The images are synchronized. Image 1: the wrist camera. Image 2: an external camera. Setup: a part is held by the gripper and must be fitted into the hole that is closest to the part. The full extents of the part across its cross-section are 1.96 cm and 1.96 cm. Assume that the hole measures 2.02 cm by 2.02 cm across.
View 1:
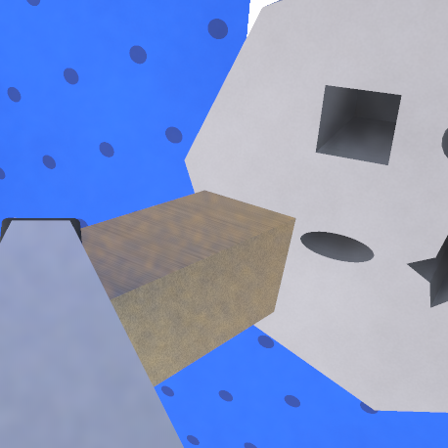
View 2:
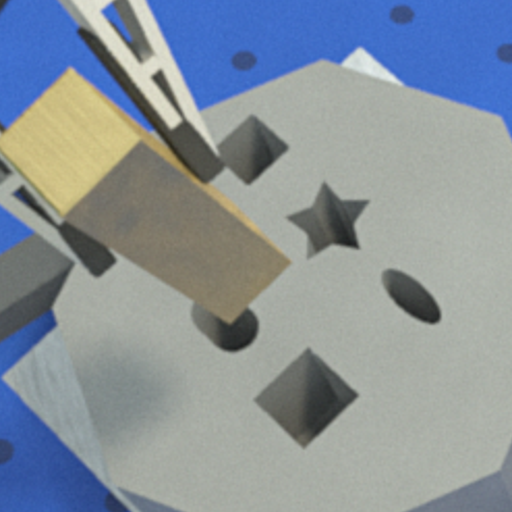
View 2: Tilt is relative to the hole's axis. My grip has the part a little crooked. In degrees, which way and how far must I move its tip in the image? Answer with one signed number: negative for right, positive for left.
2°

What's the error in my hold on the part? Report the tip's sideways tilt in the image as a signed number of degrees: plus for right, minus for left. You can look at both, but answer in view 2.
2°

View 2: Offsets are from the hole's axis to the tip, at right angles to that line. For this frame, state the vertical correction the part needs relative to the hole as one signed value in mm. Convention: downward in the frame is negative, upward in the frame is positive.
-1.7 mm

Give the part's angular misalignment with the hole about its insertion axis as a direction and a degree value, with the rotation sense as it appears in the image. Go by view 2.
clockwise 2 deg

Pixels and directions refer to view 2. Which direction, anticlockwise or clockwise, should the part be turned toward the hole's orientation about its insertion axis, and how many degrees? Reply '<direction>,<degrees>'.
anticlockwise,2

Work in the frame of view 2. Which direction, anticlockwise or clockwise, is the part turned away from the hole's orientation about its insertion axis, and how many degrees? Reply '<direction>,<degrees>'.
clockwise,2

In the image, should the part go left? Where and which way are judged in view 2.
Yes

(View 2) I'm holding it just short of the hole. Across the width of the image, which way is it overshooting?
To the right.

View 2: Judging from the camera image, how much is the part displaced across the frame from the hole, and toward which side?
1.2 mm toward the right

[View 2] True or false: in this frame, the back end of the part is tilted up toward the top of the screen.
False
